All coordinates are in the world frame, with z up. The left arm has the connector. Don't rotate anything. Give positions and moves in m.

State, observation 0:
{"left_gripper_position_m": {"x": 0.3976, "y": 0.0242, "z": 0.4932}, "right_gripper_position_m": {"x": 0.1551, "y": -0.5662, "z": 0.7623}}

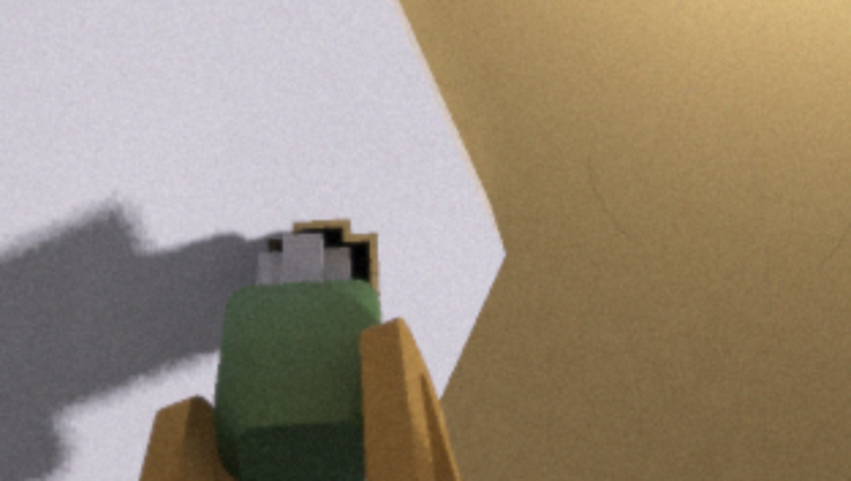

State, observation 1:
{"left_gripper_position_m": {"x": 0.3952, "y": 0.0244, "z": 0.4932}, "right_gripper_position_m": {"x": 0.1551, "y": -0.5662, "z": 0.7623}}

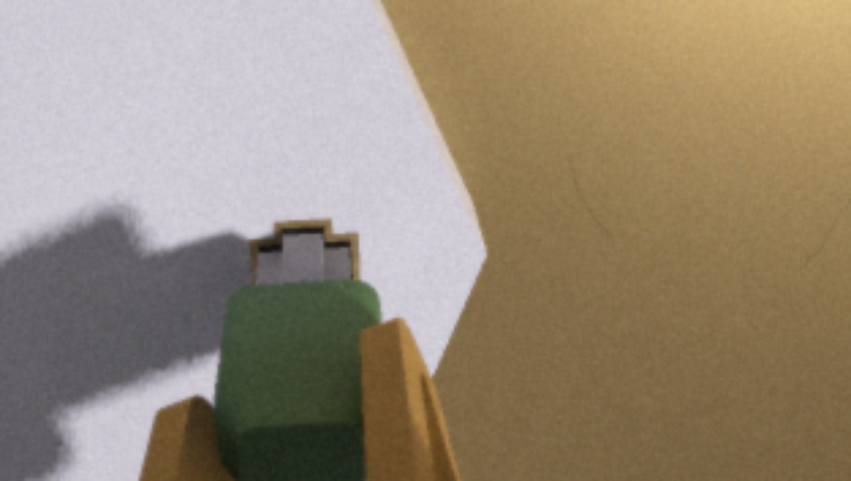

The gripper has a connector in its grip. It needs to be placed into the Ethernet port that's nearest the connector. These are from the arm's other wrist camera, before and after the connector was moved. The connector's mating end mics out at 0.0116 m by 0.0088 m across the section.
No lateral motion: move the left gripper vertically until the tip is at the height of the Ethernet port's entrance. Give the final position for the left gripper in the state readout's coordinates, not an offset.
{"x": 0.3952, "y": 0.0244, "z": 0.4914}
